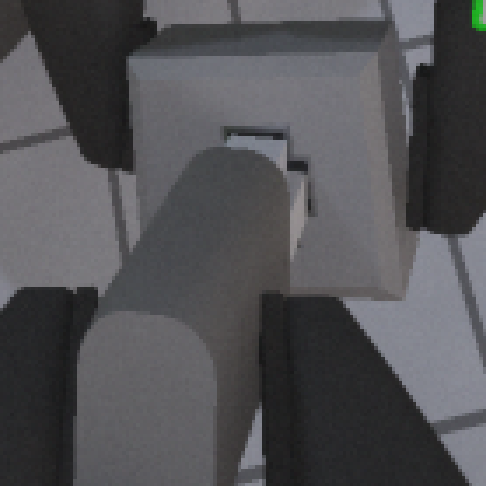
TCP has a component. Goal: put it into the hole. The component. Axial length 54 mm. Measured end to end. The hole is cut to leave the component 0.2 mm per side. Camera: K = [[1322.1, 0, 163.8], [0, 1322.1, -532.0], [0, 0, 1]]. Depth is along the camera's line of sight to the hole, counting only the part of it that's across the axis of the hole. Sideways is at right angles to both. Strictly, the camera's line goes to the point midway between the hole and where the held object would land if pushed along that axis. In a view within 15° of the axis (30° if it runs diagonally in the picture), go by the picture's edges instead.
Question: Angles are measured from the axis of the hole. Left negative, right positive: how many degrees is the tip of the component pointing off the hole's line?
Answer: -2°
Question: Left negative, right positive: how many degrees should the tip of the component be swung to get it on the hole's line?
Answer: 2°
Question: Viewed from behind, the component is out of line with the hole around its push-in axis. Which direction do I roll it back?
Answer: Counterclockwise
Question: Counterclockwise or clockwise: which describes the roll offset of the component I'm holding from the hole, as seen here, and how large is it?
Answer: Clockwise, 6°.
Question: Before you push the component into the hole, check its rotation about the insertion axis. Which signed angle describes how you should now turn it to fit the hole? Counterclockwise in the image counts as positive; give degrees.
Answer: +6°
